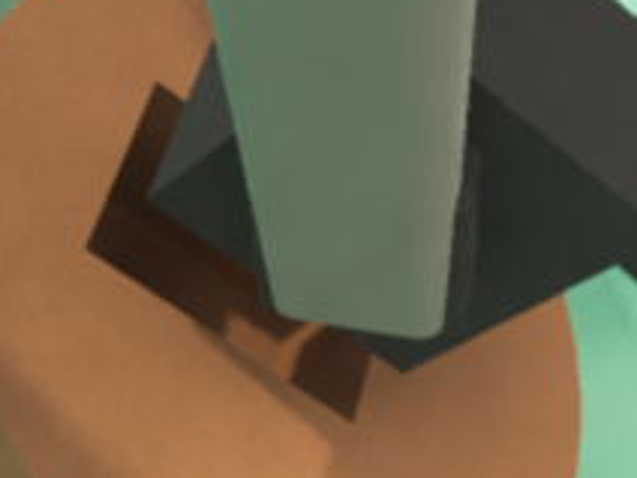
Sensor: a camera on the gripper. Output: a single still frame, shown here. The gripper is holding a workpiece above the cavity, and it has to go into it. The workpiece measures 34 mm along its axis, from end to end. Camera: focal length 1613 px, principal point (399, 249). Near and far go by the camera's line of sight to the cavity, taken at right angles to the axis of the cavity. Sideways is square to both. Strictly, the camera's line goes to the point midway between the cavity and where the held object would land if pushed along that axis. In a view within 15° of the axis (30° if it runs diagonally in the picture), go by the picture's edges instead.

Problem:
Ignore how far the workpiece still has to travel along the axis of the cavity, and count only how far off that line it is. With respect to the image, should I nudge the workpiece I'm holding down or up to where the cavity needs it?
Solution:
down
